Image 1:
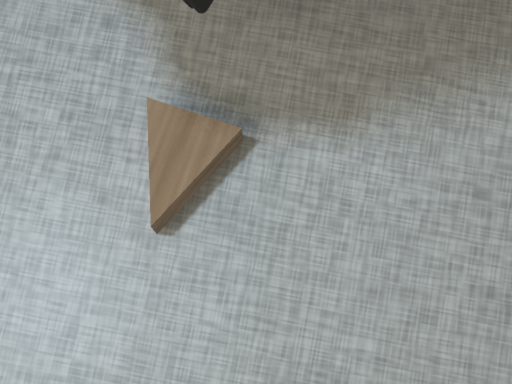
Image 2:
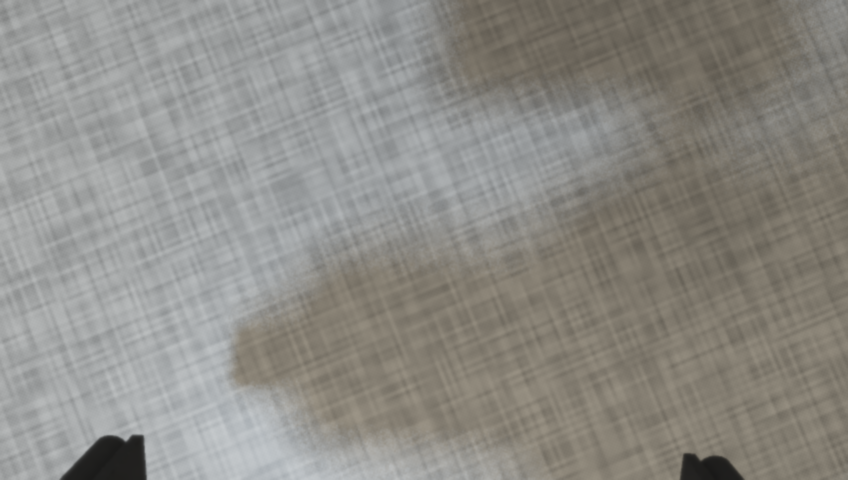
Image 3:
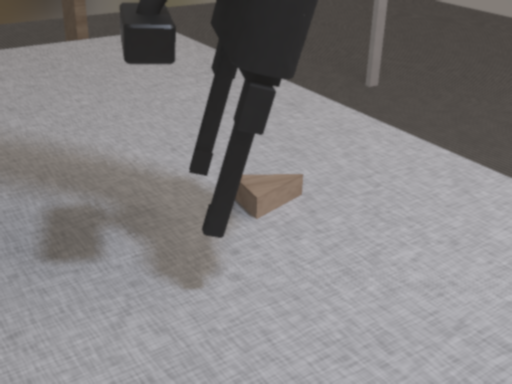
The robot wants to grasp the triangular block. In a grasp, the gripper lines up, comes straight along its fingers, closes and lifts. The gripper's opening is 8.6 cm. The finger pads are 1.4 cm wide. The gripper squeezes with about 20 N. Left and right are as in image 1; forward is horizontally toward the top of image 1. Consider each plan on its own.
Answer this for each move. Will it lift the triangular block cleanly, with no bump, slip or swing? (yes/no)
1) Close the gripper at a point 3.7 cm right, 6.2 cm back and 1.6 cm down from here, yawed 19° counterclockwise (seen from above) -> no
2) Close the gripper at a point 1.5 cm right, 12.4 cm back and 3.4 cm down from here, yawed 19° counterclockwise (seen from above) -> yes
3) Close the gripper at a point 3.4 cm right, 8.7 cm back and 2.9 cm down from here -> yes
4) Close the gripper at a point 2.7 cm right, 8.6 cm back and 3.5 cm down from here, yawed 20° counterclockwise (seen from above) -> yes
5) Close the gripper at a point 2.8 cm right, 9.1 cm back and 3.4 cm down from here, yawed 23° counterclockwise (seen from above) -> yes
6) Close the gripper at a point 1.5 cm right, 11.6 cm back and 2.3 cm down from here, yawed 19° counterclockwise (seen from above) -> no
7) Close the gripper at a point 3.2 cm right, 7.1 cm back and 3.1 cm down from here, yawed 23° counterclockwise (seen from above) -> yes
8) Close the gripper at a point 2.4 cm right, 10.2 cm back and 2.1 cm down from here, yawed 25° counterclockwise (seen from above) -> no
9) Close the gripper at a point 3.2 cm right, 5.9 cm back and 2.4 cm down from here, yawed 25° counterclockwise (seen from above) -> no
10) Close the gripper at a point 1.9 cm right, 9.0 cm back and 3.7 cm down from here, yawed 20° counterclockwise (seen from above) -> yes
